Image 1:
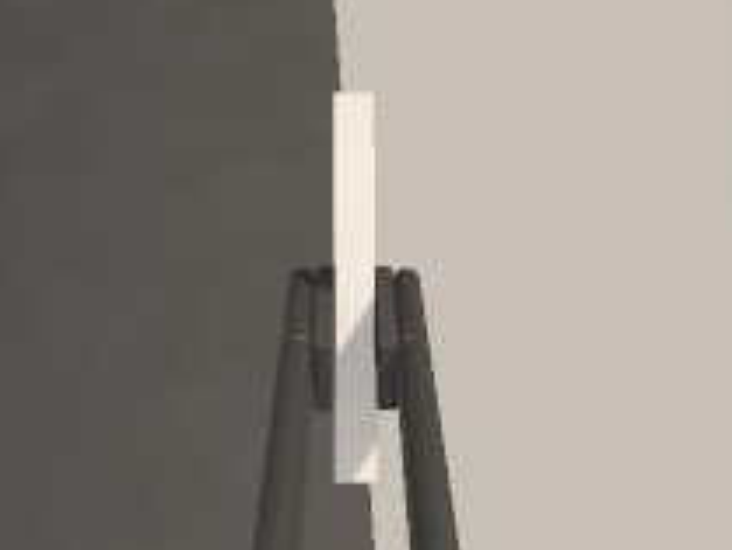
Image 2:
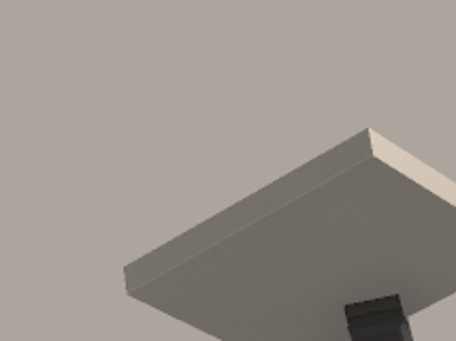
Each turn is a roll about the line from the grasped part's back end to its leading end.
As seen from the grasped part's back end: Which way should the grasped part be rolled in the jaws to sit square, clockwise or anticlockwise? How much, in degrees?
0.0°
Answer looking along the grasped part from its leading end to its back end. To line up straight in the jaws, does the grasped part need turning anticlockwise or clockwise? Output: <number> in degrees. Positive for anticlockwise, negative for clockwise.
0.0
